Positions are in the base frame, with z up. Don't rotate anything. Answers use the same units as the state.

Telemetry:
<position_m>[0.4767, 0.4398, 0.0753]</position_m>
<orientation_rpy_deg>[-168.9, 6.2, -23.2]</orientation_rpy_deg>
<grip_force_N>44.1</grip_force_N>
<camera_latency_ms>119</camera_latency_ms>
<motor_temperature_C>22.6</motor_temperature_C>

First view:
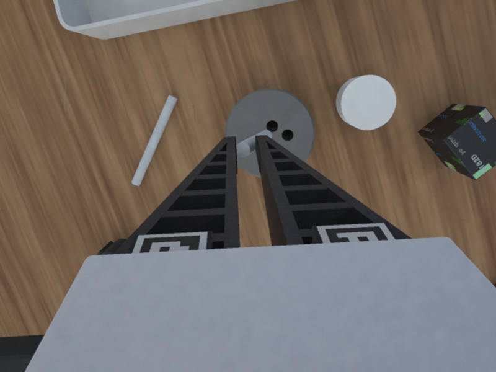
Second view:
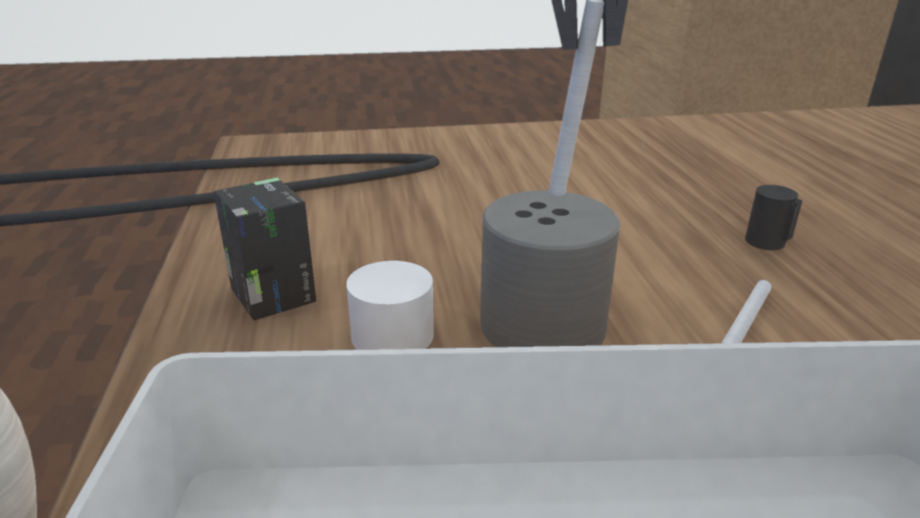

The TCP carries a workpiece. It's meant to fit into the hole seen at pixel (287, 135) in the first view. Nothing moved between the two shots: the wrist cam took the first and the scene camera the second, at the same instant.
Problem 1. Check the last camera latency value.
119 ms
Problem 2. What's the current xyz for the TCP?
[0.4767, 0.4398, 0.0753]
